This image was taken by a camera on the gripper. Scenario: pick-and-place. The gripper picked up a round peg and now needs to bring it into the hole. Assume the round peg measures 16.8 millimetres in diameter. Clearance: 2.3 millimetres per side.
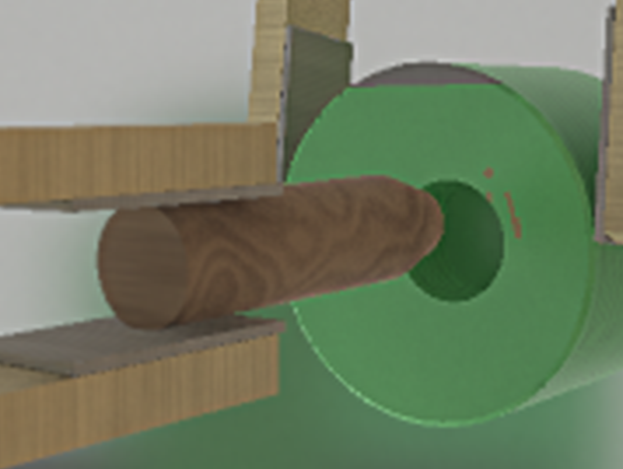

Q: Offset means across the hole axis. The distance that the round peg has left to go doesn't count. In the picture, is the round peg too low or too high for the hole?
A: It's too high in the picture.
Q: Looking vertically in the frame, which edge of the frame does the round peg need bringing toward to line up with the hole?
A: The bottom edge
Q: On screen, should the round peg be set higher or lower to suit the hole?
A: lower
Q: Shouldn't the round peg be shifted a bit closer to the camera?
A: No
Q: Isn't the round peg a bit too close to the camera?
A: Yes
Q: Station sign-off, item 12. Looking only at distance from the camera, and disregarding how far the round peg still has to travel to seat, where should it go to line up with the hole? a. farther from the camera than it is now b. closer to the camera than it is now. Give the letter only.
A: a
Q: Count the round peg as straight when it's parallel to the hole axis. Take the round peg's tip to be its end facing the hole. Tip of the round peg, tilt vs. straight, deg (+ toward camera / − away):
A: 2.4°
